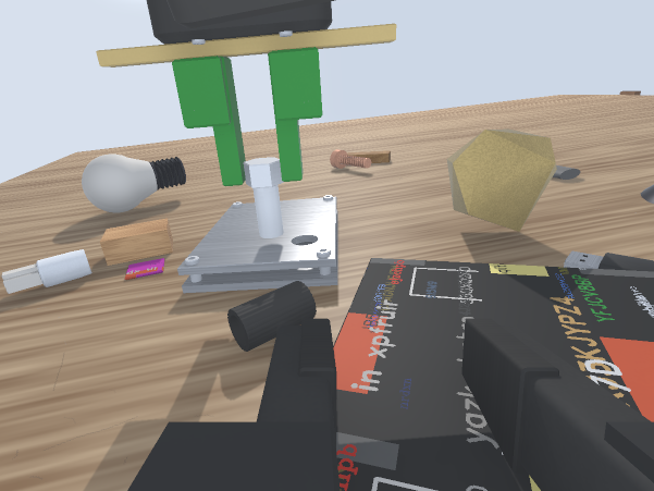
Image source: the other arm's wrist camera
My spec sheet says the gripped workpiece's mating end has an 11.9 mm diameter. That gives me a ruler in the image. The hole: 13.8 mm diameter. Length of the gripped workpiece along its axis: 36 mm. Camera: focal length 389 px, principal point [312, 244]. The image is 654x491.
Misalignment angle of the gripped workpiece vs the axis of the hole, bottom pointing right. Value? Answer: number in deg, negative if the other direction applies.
-0.7
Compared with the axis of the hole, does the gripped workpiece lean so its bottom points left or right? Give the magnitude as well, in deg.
Left, 0.7°
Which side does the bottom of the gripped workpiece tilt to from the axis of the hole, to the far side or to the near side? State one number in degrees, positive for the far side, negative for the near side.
0.8
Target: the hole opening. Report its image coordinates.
[304, 239]
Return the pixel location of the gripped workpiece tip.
[271, 233]
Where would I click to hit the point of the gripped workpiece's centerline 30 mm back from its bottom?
[263, 174]
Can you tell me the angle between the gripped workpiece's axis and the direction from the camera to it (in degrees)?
69.1°
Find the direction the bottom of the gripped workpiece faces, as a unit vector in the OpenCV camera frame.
[0.08, 0.92, 0.39]
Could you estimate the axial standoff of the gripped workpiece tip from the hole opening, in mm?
5.0 mm
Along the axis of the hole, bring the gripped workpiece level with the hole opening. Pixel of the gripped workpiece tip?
[272, 243]
